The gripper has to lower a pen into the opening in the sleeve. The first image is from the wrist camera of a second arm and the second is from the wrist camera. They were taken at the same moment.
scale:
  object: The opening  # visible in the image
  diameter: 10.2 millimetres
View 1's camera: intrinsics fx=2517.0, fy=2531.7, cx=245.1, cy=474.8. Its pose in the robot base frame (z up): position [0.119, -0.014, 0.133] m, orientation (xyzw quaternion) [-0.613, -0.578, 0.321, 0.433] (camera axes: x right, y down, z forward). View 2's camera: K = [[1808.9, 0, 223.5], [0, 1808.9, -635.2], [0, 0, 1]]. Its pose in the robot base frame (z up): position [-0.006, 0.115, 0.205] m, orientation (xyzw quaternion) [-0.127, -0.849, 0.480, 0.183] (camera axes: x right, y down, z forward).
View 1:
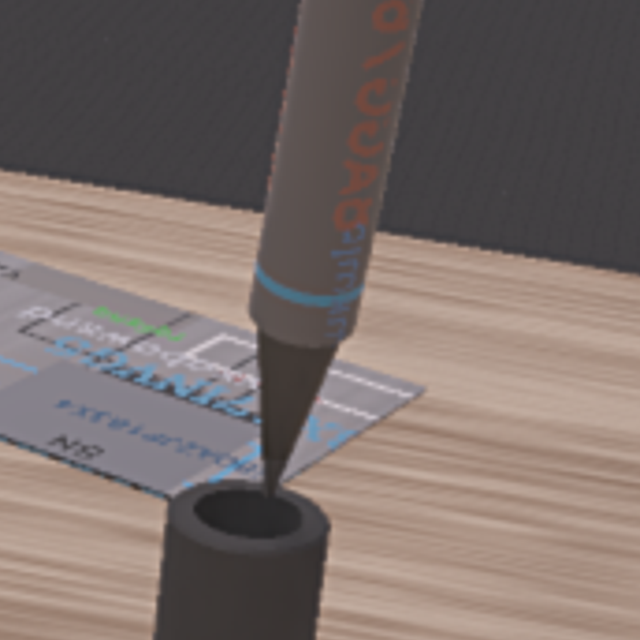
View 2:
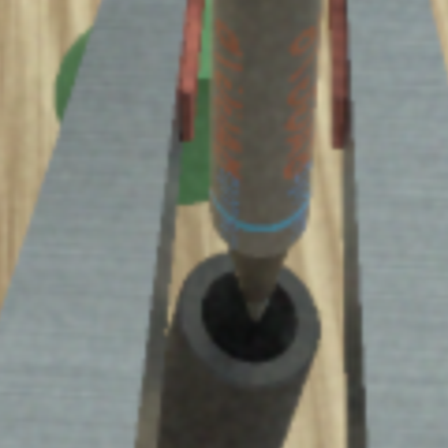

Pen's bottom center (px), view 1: (268, 494)
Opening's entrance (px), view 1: (249, 513)
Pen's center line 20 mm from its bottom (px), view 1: (303, 309)
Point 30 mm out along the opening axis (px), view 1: (286, 200)
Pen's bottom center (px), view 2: (255, 316)
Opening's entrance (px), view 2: (249, 315)
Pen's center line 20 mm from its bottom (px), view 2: (259, 204)
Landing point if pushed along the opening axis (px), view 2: (251, 329)
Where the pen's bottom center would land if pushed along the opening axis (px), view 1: (265, 516)

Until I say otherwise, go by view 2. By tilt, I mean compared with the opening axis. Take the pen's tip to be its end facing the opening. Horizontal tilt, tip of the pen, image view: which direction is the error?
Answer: Right

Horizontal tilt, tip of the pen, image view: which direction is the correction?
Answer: Left

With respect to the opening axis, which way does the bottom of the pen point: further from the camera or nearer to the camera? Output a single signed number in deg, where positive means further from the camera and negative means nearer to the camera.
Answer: 8

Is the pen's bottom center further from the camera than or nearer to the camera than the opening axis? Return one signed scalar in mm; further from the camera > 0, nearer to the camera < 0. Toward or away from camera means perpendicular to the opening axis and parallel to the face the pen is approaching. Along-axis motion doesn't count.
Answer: -1

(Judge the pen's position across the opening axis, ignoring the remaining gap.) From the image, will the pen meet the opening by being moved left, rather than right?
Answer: Yes

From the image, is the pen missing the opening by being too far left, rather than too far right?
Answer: No
